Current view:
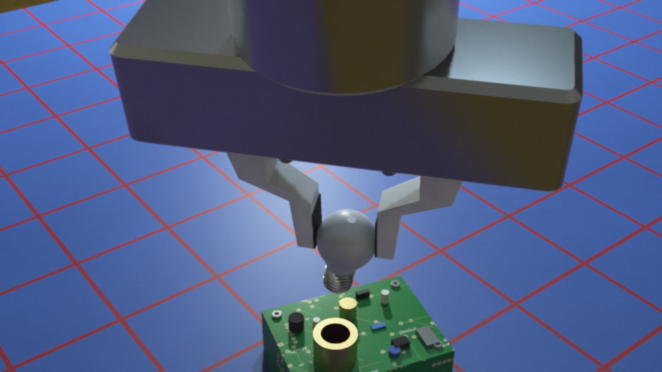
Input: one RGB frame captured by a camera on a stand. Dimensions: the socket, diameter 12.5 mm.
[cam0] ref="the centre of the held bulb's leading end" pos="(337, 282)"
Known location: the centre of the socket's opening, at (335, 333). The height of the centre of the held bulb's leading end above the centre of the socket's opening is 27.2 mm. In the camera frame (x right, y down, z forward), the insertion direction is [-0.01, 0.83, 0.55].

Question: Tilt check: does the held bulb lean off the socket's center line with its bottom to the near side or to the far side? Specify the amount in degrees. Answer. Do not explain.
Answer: 12 degrees to the far side
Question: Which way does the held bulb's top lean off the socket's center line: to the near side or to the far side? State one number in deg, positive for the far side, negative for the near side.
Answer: -12
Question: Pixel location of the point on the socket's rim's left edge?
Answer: (320, 333)
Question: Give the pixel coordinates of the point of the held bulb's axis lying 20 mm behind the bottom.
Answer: (344, 250)
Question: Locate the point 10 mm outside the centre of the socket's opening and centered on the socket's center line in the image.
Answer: (335, 315)
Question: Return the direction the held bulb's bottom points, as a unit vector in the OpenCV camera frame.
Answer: [-0.13, 0.70, 0.71]
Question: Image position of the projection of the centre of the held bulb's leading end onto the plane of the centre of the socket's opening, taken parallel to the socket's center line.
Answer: (336, 332)
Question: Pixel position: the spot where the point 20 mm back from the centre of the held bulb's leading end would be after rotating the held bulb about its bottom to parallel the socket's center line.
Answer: (337, 242)
